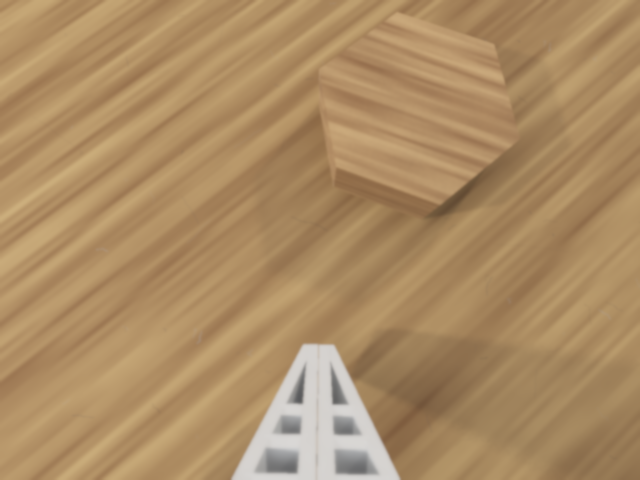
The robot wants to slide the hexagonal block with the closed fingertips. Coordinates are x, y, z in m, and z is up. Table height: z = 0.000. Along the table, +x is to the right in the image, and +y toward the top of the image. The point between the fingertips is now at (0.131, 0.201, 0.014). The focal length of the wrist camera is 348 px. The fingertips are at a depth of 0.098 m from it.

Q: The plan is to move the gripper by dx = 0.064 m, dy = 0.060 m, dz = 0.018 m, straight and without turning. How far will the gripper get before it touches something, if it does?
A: All the way

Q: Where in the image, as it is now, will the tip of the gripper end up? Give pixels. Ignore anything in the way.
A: (563, 140)

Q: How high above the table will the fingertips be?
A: 0.032 m
